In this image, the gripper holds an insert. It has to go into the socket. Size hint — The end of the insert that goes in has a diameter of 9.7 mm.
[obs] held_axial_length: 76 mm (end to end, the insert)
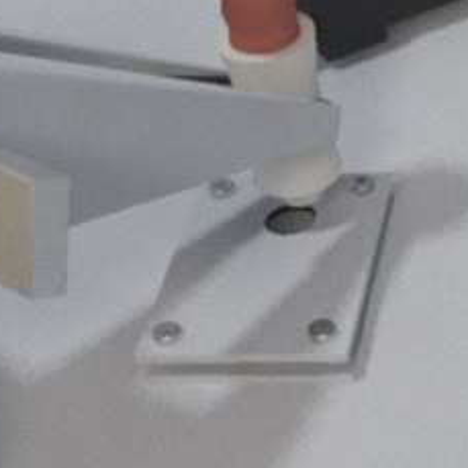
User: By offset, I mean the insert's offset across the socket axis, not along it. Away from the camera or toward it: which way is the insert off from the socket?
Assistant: away

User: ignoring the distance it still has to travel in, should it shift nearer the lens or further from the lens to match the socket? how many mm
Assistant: nearer the lens, 1.9 mm

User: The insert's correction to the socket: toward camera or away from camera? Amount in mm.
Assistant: Toward camera, 1.9 mm.

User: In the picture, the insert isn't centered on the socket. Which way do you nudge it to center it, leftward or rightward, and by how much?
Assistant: Leftward, 3.8 mm

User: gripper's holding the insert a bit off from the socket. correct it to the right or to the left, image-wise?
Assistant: to the left
